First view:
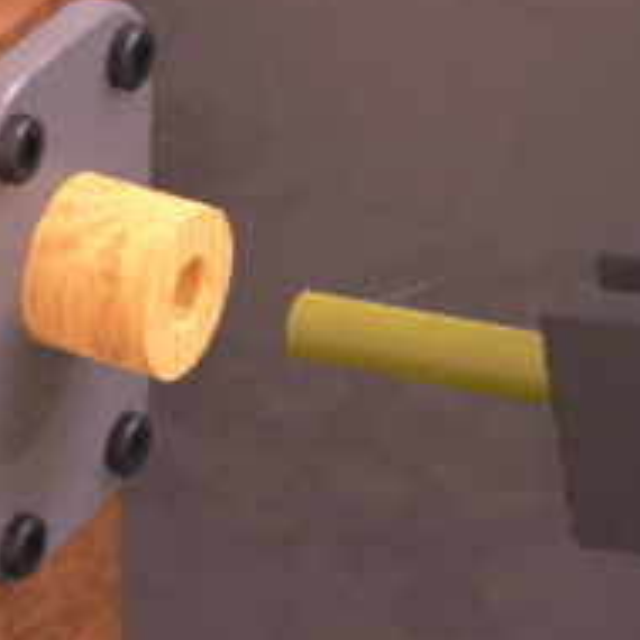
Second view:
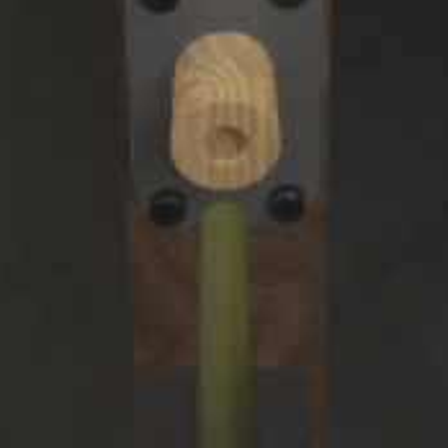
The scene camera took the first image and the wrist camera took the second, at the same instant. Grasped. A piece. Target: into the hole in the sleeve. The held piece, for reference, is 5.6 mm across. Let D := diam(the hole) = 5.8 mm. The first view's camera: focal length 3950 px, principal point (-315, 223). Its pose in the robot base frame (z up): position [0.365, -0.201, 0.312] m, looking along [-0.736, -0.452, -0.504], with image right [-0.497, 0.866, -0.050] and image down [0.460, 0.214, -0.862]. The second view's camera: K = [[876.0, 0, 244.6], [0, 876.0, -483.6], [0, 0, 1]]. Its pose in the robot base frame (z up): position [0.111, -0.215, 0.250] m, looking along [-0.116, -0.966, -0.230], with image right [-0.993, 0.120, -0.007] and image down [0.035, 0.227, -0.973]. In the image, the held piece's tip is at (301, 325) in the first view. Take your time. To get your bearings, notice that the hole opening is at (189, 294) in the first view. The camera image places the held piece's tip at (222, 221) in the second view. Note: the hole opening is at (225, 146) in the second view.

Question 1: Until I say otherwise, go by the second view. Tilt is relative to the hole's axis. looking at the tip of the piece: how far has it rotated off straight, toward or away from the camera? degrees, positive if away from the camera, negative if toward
+7°
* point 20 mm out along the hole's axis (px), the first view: (406, 358)
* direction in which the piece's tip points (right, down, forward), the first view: [-0.81, -0.15, 0.57]
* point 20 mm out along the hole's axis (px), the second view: (227, 306)
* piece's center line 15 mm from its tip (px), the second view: (224, 347)
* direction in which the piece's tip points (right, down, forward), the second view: [-0.03, -0.12, 0.99]
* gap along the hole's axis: 10.7 mm
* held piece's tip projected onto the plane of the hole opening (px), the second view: (222, 143)
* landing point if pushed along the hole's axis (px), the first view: (186, 291)

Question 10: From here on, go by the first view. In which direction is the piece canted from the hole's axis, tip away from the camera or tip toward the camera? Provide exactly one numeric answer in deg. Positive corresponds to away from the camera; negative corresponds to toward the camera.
+4

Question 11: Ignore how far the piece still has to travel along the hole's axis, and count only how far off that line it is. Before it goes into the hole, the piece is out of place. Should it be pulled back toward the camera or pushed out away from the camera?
Pushed out
